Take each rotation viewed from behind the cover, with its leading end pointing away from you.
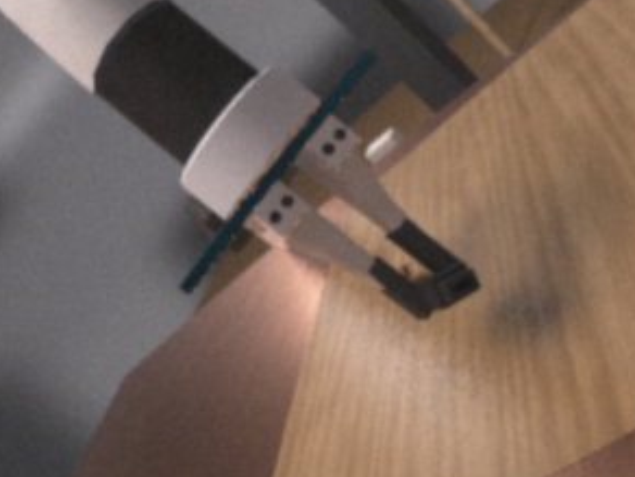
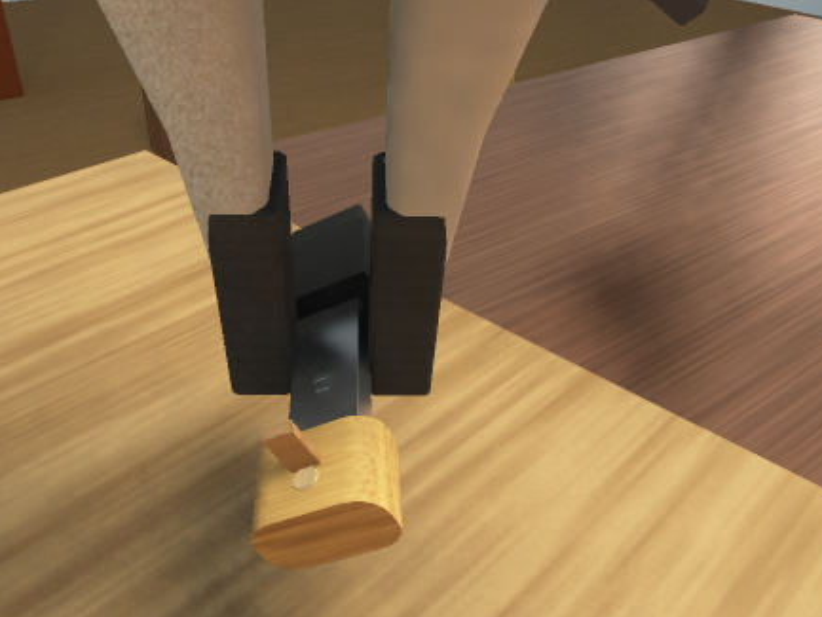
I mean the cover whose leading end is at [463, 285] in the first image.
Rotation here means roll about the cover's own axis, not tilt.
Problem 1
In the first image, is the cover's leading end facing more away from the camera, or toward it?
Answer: Toward

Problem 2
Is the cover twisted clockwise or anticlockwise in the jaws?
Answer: Anticlockwise
